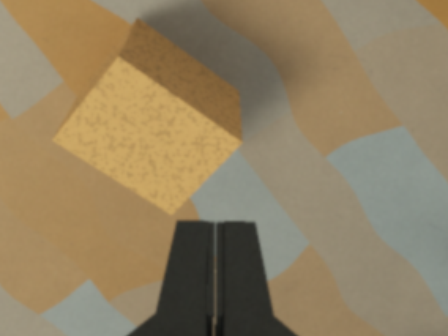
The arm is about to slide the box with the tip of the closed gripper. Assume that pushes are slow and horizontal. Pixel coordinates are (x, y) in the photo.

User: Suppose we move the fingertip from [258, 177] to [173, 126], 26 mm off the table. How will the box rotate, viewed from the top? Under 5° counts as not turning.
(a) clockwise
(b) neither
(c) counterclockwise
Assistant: b
